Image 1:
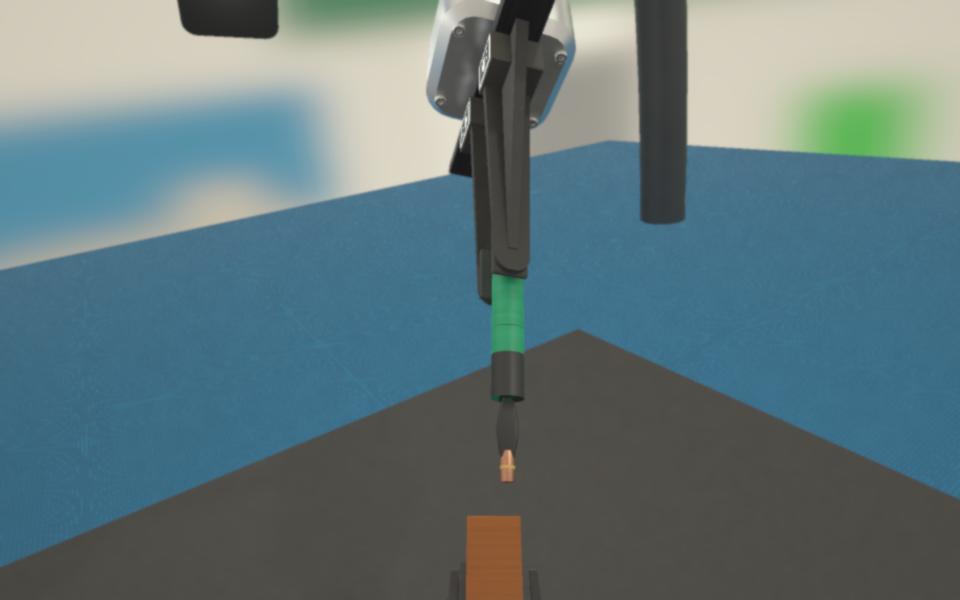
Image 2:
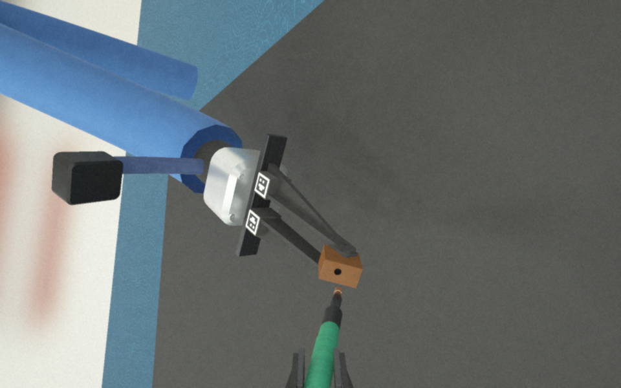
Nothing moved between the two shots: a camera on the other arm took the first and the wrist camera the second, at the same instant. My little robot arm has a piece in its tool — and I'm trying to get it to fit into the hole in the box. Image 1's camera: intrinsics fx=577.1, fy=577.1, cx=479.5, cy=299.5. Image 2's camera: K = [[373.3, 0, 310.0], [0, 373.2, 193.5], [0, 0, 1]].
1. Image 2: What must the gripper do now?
Tilt the piece's back end 10° right and 3° away from the camera, pivoting on its leading end. Shift the piece 0.7 mm right and 4.9 mm toward the camera. Then push it straight in.
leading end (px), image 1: [507, 482]
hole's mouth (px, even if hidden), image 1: [490, 525]
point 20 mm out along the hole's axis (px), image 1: [489, 451]
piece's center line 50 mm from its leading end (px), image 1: [507, 316]
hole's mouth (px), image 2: [337, 271]
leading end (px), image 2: [338, 290]
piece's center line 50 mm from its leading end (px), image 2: [325, 348]
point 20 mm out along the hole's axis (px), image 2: [339, 290]
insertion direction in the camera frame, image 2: [0.01, -0.30, 0.95]
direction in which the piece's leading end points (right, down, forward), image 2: [0.19, -0.27, 0.94]
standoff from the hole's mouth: 11.7 mm
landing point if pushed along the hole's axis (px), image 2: [337, 279]
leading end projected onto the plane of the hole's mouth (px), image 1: [508, 526]
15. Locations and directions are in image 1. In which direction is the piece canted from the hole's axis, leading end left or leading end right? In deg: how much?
left, 1°
